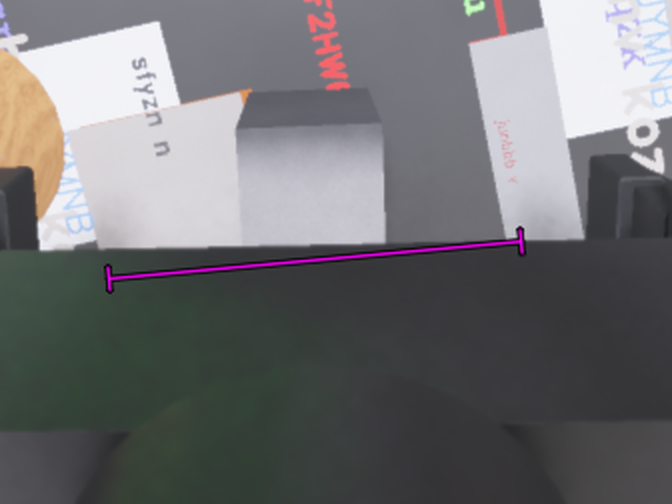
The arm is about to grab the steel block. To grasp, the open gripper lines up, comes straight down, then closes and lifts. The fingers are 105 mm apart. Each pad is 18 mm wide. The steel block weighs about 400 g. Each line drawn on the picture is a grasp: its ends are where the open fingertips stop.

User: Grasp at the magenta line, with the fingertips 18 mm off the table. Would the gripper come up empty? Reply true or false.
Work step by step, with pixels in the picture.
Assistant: Open fingertips: (108, 278) and (521, 241)
Way in: clear.
The fingers overlap it by 24 mm from their tips.
Width at the pads: 31 mm
Once gripped, the pads press on it head-on.
Weight: about 400 g
Center of mass: (311, 183), 18 mm horizontally from the middle of where it's gripped
The pads can hold that.
Answer: false
